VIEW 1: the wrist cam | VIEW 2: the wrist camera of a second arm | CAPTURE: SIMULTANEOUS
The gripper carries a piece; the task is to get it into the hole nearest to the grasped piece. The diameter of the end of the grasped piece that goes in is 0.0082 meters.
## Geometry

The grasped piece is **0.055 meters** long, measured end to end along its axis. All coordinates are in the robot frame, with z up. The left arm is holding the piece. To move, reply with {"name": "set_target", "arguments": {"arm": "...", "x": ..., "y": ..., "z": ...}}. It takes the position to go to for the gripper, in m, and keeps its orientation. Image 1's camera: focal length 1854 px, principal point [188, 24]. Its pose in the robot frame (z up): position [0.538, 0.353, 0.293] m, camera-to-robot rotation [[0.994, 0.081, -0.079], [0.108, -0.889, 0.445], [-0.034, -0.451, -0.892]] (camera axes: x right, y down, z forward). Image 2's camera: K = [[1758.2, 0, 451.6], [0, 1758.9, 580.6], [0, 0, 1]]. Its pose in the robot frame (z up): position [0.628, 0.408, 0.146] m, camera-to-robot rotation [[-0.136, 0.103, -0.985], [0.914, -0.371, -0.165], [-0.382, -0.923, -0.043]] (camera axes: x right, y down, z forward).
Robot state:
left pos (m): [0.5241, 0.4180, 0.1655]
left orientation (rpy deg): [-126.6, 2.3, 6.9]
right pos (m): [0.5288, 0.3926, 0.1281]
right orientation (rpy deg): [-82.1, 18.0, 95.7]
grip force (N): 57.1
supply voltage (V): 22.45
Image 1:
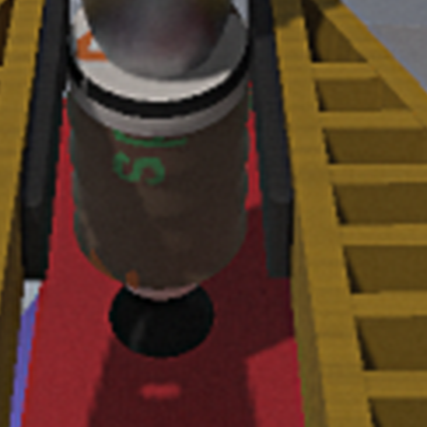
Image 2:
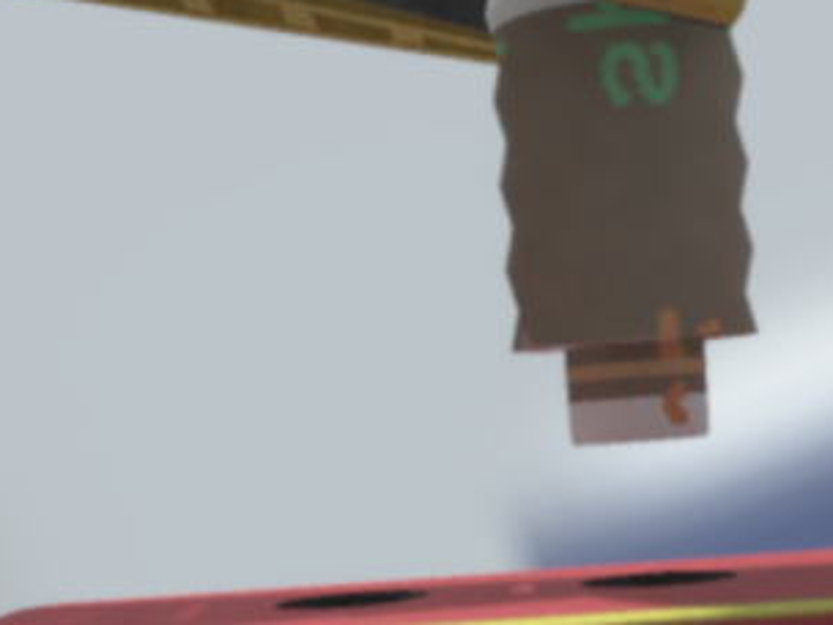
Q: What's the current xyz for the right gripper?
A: [0.5288, 0.3926, 0.1281]

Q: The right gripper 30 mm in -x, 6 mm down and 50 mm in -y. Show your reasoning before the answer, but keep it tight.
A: Now at [0.5288, 0.3926, 0.1281]
Move by [-0.0300, -0.0500, -0.0060]
x: 0.5288 - 0.0300 = 0.4988
y: 0.3926 - 0.0500 = 0.3426
z: 0.1281 - 0.0060 = 0.1221
=> {"name": "set_target", "arguments": {"arm": "right", "x": 0.4988, "y": 0.3426, "z": 0.1221}}
